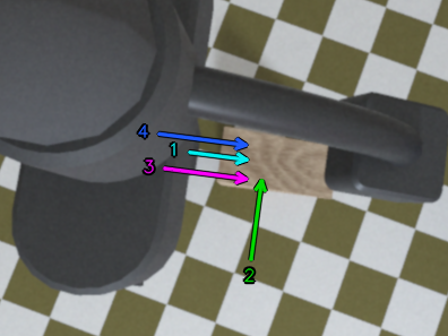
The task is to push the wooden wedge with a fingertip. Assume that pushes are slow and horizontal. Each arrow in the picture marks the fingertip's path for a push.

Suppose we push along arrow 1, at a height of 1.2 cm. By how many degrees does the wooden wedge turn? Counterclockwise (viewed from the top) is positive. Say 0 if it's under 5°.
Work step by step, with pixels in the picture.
The push goes from [189, 152] to [246, 159].
In the picture, it goes mostly right.
The center of mass is at [264, 162].
The push's line passes through the center of mass.
Pushing right, through the center of mass, slides it with almost no turn.
Answer: 0
